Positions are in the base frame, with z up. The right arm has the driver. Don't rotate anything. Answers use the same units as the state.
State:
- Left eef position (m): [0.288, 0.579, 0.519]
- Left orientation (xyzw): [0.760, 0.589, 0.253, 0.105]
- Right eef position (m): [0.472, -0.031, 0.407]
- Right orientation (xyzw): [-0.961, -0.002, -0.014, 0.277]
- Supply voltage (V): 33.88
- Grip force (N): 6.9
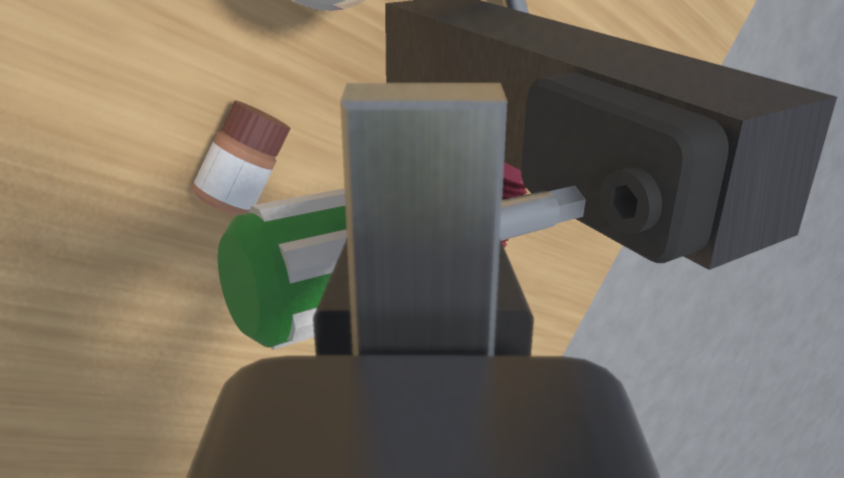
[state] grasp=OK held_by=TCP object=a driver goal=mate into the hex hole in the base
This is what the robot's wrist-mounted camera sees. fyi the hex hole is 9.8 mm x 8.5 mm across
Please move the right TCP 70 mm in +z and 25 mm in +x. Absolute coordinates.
[0.497, -0.031, 0.477]
